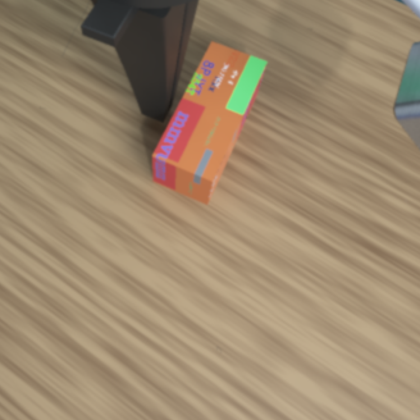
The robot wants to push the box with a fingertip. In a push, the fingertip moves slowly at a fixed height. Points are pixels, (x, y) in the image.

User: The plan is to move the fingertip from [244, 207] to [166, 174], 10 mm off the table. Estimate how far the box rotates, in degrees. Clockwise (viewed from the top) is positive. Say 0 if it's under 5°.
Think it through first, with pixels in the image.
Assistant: In the image, it goes mostly left.
The center of mass is at [209, 122]. Projected to the push's height, it's at [208, 128].
The push's line passes below the center of mass.
Pushing left, below the center of mass, turns it clockwise.
Answer: 39
